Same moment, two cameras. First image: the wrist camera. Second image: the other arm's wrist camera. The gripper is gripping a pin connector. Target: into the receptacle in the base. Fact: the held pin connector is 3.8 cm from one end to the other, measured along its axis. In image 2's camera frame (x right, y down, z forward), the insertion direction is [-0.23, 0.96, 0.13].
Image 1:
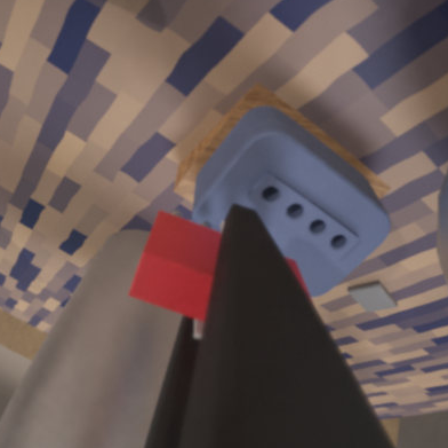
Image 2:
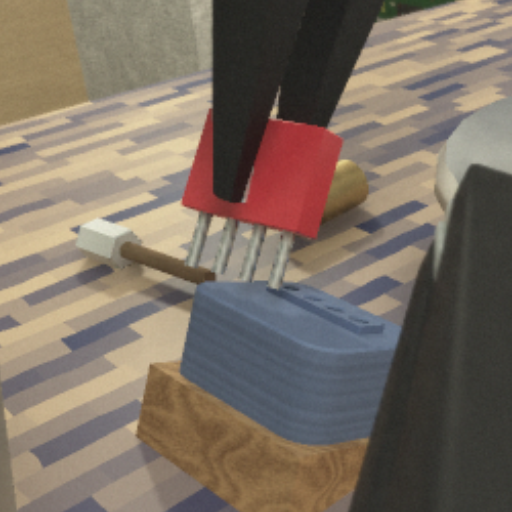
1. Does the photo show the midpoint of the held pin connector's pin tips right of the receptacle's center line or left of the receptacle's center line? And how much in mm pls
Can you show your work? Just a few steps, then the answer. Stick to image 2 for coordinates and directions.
Leading end at [231, 277], receptacle at [324, 303]
Gap along the axis ≈ 1.4 mm
Pushed straight in, it lands at [230, 283]
Its miss has a component of 96.7 px left
Scale that way ≈ 4.33 px/mm
Offset = 96.7 / 4.33 = 22.3 mm
Final answer: left, 22.3 mm
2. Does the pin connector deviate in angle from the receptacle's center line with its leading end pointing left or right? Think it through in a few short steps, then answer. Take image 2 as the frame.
Leading end at [231, 277]
30 mm back along its center line: [266, 154]
If it were straight, that would be at [257, 151]
The difference has a component of 8.7 px right
At about 4.39 px/mm, that's 8.7 / 4.39 = 2.0 mm
Its back end leans asin(2.0 / 30) = 4° that way, so its leading end points left
Final answer: left
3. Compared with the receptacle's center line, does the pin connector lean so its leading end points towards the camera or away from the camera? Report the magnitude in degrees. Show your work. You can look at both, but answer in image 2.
If it were straight, the pin connector would be seen about 77° from end-on
It's seen about 90° from end-on
Its back end leans 90 - 77 = 13° away from the camera, so its leading end points towards the camera
Final answer: towards, 13 deg
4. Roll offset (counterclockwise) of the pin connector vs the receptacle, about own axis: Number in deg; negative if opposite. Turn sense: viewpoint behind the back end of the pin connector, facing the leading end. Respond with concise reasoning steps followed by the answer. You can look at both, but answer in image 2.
Across its leading end, its midline runs from [186, 265] to [278, 289]
Matched to the receptacle, that would run from [195, 267] to [269, 287]
So it's rolled about 14° counterclockwise
Final answer: 14
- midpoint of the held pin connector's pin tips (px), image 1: [220, 232]
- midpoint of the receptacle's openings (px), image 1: [306, 219]
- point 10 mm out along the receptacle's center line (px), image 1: [313, 242]
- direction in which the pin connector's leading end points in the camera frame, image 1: [0.00, -0.39, 0.92]
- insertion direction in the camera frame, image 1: [0.02, -0.60, 0.80]
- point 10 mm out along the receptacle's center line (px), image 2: [333, 262]
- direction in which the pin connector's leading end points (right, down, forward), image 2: [-0.26, 0.96, -0.11]
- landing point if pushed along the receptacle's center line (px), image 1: [220, 229]
